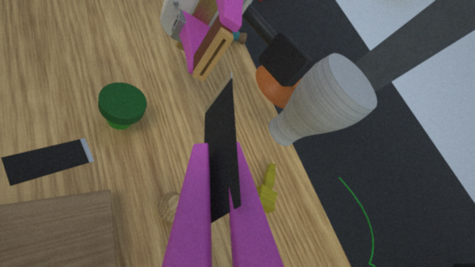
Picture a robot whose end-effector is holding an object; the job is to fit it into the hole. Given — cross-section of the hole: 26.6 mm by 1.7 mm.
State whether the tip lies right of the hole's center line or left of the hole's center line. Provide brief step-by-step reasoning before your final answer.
Tip at [217, 91], hole at [211, 59]
Gap along the axis ≈ 31.3 mm
Pushed straight in, it lands at [215, 54]
Its miss has a component of 3.4 px right
Scale that way ≈ 1.8 px/mm
Offset = 3.4 / 1.8 = 1.9 mm
=> Right
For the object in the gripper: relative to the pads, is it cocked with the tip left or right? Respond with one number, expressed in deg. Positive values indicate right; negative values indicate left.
2
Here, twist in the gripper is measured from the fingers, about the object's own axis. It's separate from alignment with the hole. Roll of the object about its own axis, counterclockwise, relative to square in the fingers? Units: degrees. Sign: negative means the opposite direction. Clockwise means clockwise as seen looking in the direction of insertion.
-30
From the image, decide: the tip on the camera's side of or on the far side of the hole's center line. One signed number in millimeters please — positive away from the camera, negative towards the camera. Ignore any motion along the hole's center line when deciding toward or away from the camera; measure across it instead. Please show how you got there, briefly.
Tip at [217, 91], hole at [211, 59]
Gap along the axis ≈ 31.3 mm
Pushed straight in, it lands at [215, 54]
Its miss has a component of 4.2 px towards the camera
Scale that way ≈ 1.63 px/mm
Offset = 4.2 / 1.63 = 2.6 mm
=> -2.6
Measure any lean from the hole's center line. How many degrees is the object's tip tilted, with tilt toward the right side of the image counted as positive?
2°
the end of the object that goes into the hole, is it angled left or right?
right
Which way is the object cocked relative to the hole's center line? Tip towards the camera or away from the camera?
Towards
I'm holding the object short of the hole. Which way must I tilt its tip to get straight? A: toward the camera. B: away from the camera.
B
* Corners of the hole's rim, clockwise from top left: [223, 38], [226, 40], [201, 76], [199, 75]
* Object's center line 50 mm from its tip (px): [218, 194]
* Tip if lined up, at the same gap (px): [213, 95]
